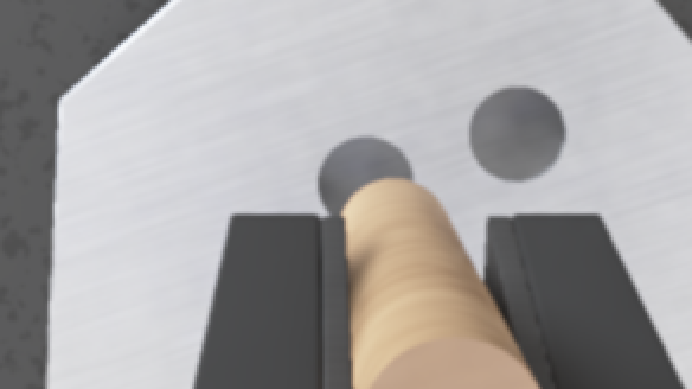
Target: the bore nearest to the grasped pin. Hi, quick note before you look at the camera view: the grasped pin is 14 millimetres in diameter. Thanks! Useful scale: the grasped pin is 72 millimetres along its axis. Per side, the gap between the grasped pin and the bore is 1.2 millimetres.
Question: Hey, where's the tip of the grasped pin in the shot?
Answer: (394, 234)
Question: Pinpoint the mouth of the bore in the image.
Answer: (365, 184)
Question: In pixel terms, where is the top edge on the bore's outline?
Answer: (366, 136)
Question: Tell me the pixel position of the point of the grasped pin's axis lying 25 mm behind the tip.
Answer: (408, 281)
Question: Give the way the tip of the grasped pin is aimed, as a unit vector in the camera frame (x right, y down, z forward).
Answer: [0.00, -0.05, 1.00]
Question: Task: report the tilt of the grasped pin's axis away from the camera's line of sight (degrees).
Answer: 12
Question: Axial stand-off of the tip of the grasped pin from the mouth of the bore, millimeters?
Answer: Hard to tell when looking along the axis: roughly 46 to 72 mm. A look from the side would settle it.
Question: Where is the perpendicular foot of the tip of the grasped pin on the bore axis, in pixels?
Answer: (376, 298)
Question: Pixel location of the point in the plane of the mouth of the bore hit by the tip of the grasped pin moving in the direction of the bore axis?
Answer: (379, 136)
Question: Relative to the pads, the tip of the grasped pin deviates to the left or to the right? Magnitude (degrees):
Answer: 0°
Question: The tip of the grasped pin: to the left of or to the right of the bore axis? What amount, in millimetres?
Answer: 2.2 mm right
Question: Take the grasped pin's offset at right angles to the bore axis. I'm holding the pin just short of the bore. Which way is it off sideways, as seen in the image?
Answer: Right.
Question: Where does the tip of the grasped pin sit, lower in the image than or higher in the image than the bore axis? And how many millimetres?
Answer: 8.1 mm higher
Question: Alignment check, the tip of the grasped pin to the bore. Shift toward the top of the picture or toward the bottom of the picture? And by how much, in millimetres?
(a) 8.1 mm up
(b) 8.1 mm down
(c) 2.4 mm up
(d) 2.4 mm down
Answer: b
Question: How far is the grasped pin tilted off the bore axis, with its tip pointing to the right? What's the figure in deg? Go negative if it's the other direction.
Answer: -1
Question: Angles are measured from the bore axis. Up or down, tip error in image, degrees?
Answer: Down 3°
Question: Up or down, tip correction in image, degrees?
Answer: Up 3°
